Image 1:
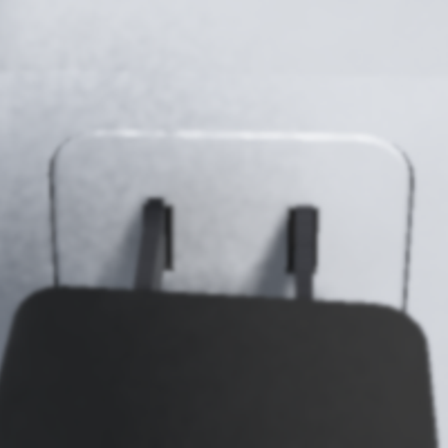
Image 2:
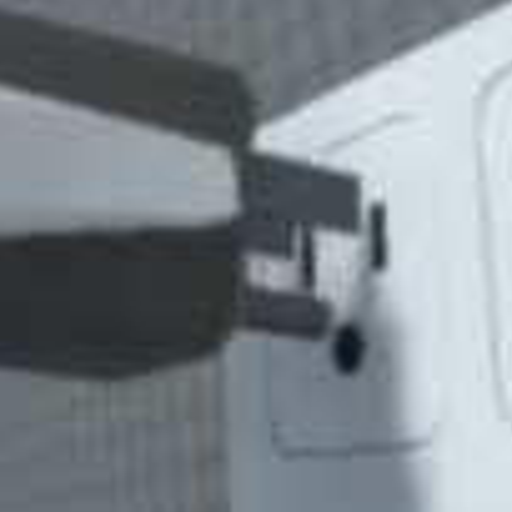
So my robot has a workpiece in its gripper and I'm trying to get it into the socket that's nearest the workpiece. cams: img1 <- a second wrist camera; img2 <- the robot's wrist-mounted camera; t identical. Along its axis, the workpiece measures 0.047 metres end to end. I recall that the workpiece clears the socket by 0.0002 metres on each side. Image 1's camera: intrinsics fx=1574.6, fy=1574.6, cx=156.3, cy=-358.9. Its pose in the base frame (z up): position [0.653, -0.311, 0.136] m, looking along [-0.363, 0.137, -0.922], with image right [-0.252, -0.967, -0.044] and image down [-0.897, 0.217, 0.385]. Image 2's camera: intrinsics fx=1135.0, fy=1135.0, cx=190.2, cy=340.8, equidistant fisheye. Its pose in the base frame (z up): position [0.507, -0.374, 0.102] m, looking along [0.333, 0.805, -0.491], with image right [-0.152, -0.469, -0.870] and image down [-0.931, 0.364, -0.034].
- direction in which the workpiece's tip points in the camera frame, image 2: [0.89, 0.13, 0.43]
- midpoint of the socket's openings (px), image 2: (345, 294)
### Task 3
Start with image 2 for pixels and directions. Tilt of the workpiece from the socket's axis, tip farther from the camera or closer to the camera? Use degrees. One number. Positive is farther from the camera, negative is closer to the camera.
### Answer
-4.1
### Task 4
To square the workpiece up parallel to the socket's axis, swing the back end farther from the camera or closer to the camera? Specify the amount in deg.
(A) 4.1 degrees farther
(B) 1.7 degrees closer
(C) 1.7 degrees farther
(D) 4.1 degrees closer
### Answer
D
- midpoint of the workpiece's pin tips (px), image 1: (229, 280)
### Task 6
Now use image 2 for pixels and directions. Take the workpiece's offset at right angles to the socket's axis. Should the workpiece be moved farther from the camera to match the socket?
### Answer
No
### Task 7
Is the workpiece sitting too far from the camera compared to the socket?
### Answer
Yes
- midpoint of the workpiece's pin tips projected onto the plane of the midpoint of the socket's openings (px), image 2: (343, 268)
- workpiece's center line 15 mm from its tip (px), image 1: (220, 408)
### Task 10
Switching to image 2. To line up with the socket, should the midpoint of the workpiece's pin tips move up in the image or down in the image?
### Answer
down
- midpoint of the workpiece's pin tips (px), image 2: (324, 266)
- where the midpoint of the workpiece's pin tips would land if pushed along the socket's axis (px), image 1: (229, 258)
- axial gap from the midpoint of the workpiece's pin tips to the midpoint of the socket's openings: 2.5 mm
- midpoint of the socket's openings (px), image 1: (229, 284)
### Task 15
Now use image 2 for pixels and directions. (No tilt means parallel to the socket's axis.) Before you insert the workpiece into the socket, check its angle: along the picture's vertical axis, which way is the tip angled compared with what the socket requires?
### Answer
Down
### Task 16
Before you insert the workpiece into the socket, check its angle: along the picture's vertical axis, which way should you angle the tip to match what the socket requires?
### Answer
Up
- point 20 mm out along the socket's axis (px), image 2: (182, 283)
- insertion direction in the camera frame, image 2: [0.87, 0.03, 0.49]
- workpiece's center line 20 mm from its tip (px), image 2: (155, 233)
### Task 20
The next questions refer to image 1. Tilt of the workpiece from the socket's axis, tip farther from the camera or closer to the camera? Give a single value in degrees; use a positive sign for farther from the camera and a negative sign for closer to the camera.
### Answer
+6.2
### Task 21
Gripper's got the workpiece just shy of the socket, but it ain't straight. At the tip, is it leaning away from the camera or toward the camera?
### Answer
Away
